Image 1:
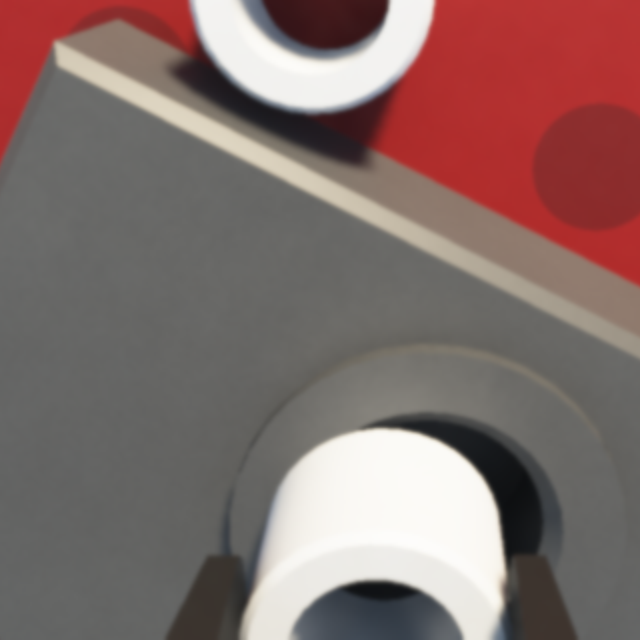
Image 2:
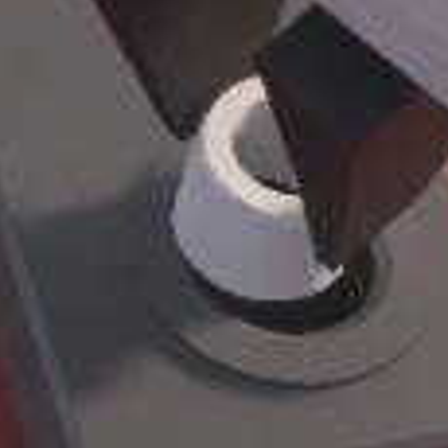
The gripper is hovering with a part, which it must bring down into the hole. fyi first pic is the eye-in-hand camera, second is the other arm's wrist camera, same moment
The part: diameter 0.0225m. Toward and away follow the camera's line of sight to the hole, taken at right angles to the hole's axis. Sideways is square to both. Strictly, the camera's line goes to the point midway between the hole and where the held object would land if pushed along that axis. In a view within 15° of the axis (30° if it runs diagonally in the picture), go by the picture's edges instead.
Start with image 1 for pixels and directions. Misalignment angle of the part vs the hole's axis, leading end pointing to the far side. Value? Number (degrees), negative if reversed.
0

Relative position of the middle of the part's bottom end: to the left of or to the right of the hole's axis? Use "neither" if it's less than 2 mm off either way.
left
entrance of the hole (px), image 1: [427, 535]
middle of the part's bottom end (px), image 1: [383, 535]
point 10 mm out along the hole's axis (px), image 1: [428, 604]
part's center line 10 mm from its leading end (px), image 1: [379, 603]
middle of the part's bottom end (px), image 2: [263, 225]
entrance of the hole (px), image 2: [286, 248]
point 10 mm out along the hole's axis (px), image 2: [305, 202]
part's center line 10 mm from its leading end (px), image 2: [280, 178]
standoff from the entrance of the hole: 0 mm
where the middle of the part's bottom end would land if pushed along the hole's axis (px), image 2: [262, 225]
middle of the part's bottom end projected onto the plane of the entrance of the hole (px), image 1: [383, 534]
